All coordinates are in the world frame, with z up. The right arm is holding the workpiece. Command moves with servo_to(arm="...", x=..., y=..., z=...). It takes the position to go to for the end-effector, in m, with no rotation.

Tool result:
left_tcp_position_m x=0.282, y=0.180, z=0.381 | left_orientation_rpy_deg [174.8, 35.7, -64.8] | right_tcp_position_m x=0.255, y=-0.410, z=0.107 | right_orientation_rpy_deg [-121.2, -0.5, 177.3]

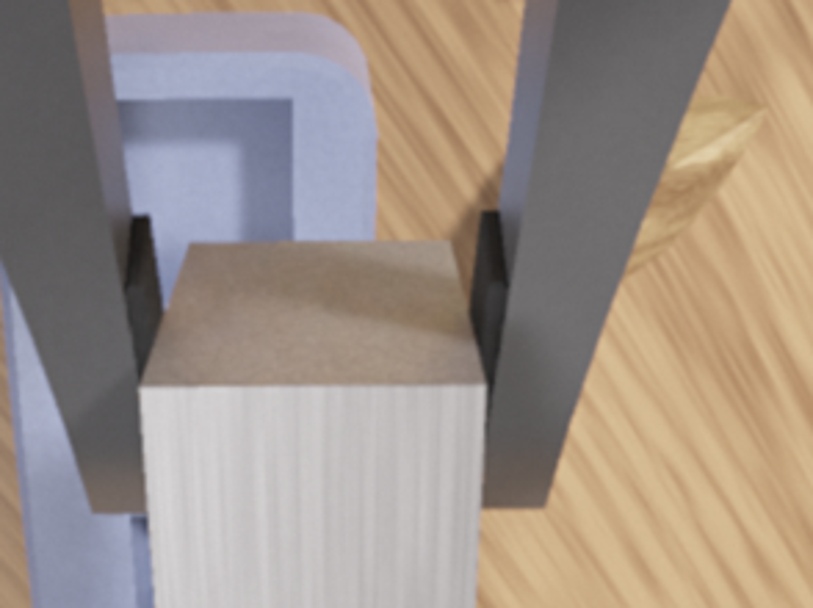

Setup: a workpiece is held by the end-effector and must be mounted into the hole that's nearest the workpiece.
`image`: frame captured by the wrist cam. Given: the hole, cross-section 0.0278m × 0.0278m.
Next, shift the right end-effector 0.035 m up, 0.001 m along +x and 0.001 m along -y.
servo_to(arm="right", x=0.256, y=-0.411, z=0.142)

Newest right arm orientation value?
[-121.2, -0.5, 177.3]
